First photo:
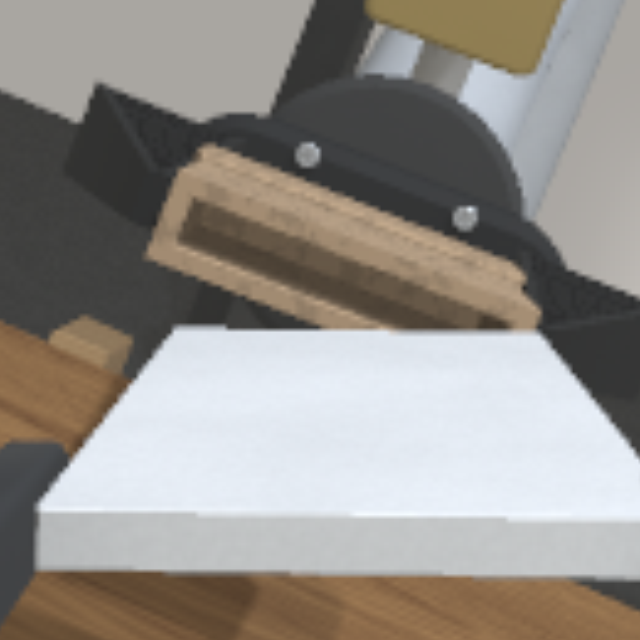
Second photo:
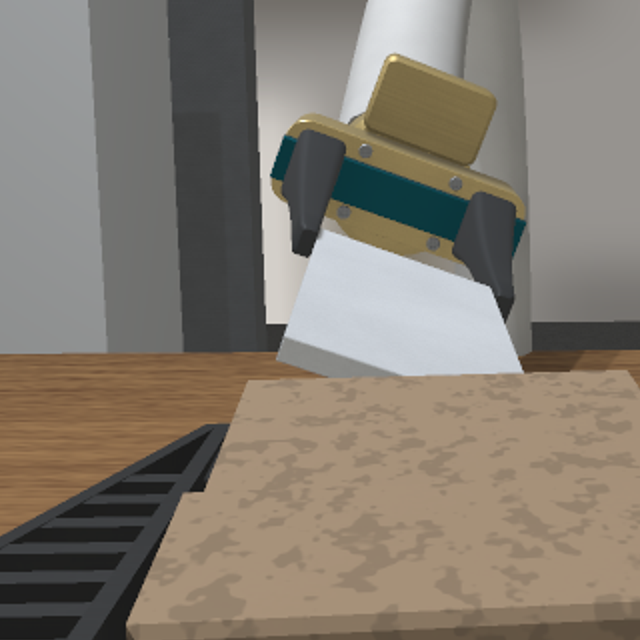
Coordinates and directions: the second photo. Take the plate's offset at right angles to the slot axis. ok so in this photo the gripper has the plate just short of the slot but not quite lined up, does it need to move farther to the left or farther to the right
farther to the right

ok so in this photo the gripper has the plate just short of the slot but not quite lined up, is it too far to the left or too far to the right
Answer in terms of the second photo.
too far to the left

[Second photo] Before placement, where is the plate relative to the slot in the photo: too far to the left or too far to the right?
It's too far to the left.

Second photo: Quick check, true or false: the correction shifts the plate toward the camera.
True

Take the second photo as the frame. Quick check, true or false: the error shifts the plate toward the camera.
False

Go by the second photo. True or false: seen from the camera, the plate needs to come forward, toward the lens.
True
